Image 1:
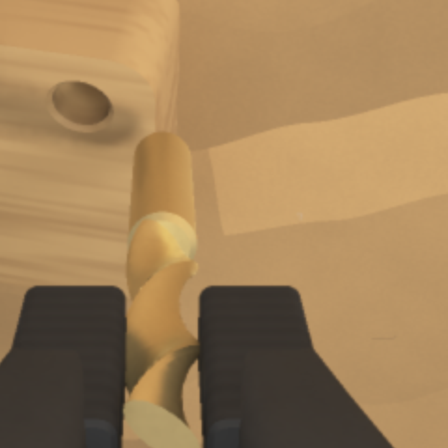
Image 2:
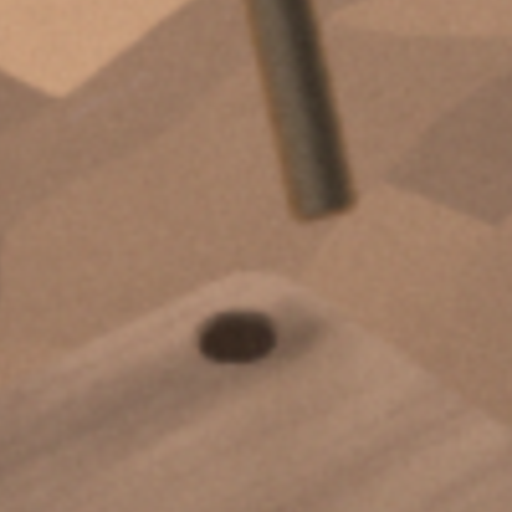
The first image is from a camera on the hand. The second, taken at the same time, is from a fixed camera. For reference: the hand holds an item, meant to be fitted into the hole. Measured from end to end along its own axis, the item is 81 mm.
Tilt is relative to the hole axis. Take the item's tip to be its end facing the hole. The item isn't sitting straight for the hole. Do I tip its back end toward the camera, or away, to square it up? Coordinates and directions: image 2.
Toward
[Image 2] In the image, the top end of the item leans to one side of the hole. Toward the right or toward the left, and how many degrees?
Toward the left, 8.4°
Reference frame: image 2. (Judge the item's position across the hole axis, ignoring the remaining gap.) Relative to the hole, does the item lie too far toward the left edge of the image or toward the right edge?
It lies too far toward the right edge.
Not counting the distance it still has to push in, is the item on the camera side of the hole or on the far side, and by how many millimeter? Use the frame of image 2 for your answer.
On the far side, 9.8 mm.
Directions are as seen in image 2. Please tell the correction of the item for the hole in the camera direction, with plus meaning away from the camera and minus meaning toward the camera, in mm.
-9.8 mm
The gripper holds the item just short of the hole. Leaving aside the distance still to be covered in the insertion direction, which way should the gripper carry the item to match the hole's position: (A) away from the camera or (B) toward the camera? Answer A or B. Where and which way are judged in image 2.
B
